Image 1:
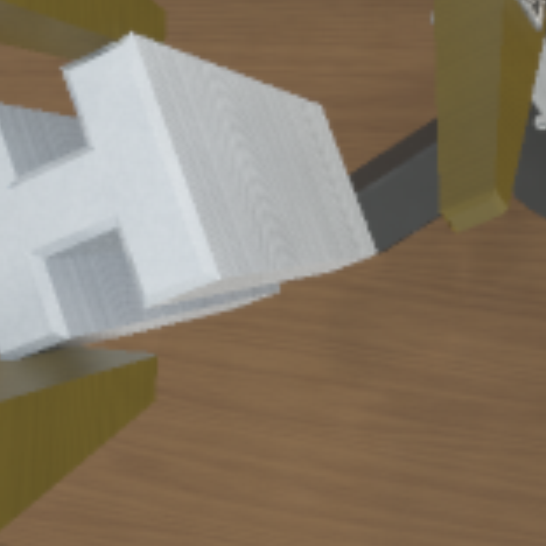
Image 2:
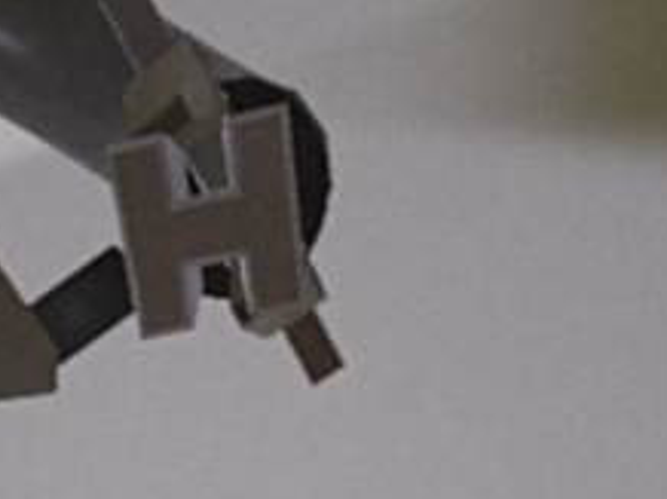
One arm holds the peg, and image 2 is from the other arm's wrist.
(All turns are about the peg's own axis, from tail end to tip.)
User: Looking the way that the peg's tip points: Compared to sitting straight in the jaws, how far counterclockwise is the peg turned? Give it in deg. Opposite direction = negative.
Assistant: +22.6
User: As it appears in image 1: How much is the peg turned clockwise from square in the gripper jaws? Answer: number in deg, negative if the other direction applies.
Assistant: -22.6
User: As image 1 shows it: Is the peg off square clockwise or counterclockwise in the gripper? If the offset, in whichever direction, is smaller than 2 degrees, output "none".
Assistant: Counterclockwise
